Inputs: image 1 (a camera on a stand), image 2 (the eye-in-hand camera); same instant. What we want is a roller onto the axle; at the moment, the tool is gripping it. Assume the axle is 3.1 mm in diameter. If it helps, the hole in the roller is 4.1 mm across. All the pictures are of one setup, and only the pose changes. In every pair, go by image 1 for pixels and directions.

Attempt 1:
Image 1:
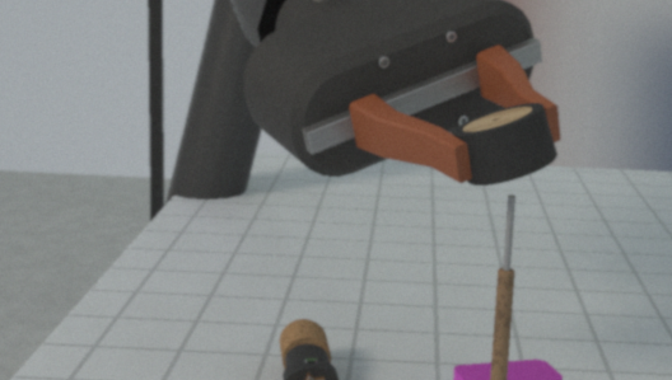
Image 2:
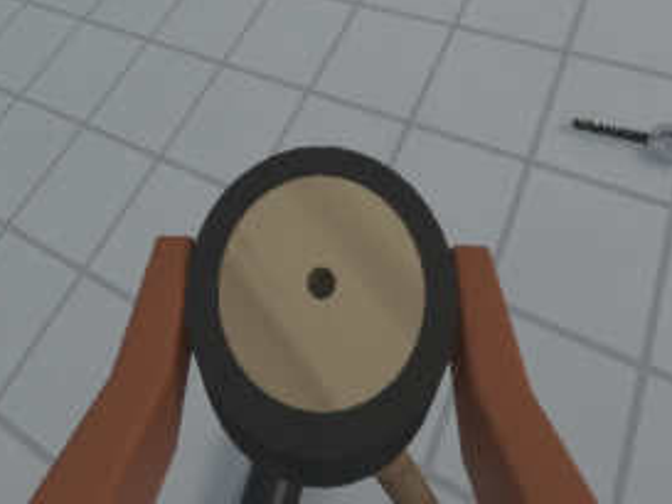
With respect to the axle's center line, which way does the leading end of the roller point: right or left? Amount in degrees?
Right, 20 degrees
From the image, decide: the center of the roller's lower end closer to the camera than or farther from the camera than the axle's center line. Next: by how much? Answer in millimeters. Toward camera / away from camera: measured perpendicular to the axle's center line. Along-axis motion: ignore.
Closer, 2 mm
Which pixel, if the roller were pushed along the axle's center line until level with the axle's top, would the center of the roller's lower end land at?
(510, 197)
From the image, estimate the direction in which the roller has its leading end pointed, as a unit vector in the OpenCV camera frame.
[0.31, 0.92, 0.24]

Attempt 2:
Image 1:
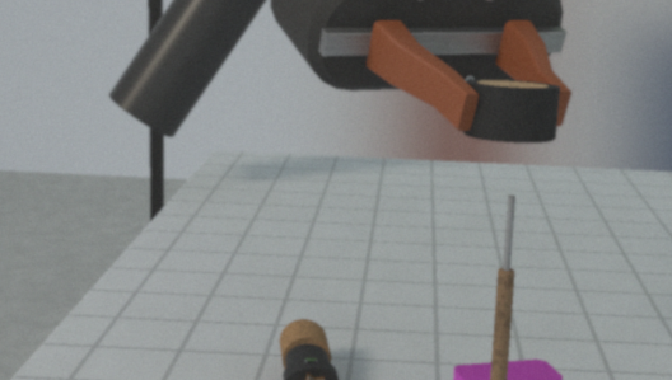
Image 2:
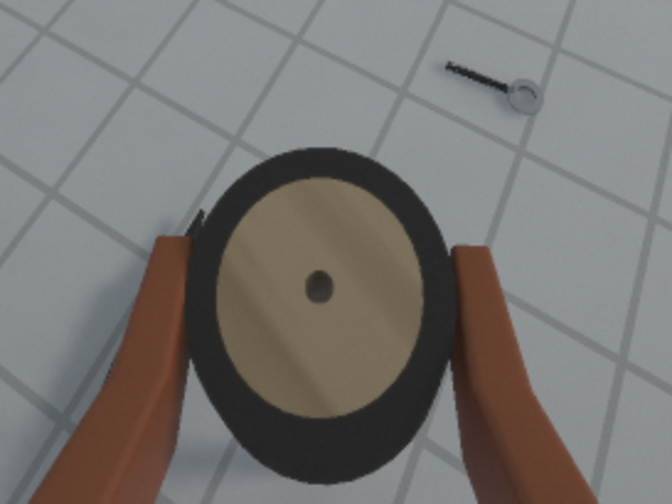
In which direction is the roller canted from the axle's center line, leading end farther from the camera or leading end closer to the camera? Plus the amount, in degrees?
Closer, 3 degrees
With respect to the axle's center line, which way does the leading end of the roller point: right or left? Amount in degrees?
0 degrees
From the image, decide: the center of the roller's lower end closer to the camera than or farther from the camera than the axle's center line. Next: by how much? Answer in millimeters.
Farther, 6 mm
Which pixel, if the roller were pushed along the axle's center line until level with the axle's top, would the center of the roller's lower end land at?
(505, 192)
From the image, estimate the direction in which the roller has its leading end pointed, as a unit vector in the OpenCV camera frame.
[-0.05, 0.98, 0.20]

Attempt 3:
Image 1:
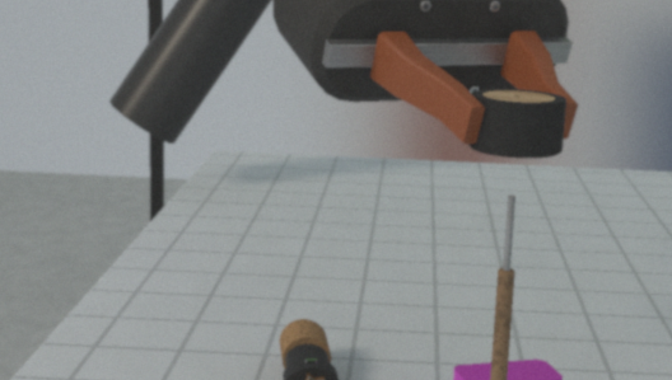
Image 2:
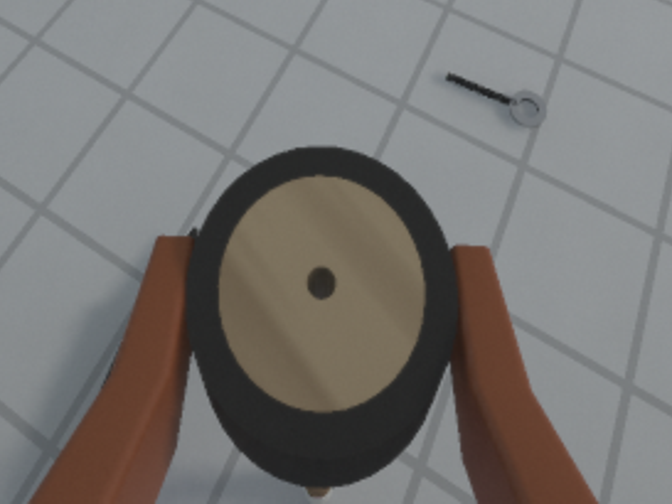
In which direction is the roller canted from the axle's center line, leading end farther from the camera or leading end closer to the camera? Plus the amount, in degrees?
0 degrees
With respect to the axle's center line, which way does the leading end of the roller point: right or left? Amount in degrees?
0 degrees
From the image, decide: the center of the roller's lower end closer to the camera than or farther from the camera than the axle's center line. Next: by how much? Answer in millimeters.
0 mm
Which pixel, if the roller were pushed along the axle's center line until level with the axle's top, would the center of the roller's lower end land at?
(511, 196)
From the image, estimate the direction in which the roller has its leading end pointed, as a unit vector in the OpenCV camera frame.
[-0.04, 0.97, 0.26]

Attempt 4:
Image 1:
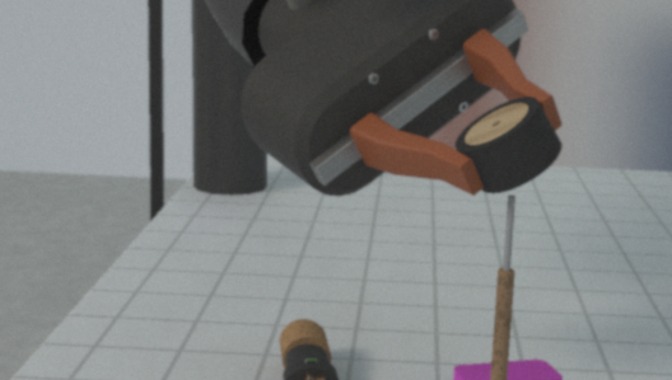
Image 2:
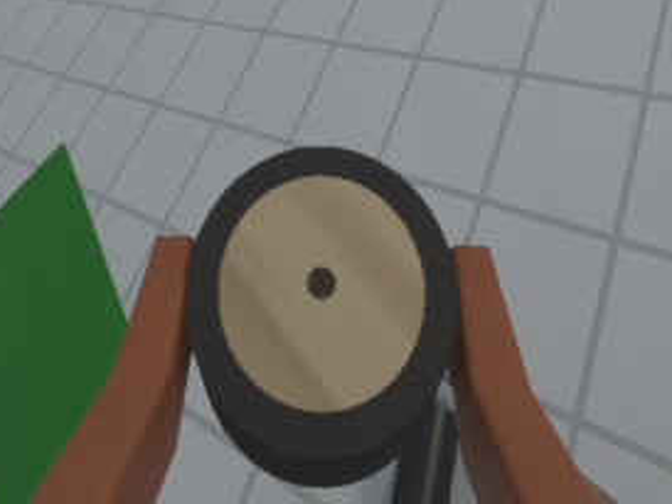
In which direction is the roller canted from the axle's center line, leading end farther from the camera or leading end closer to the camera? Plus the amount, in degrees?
Farther, 14 degrees
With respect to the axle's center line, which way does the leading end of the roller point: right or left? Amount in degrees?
Right, 31 degrees
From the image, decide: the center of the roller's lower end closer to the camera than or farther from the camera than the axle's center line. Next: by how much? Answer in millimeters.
Farther, 3 mm
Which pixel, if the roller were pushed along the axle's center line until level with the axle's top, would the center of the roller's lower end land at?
(519, 194)
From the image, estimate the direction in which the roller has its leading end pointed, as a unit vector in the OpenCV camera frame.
[0.50, 0.79, 0.36]

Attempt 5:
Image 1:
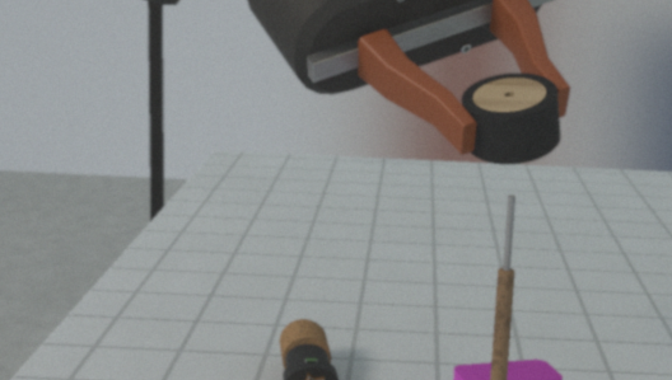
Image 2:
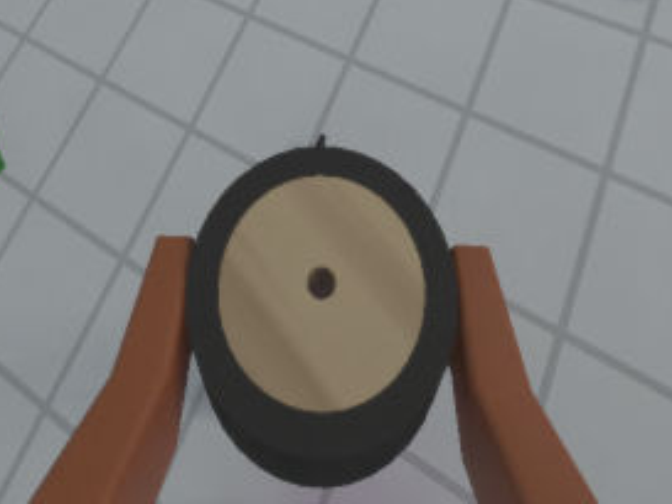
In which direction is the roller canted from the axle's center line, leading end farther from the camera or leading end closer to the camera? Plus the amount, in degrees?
Farther, 19 degrees
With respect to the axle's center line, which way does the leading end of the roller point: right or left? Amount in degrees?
Right, 8 degrees
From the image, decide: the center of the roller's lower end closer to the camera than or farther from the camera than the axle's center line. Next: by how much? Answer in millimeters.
Farther, 1 mm
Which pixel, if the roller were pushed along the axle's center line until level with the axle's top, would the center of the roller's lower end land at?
(509, 195)
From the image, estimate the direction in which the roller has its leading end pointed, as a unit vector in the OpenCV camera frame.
[0.13, 0.83, 0.54]
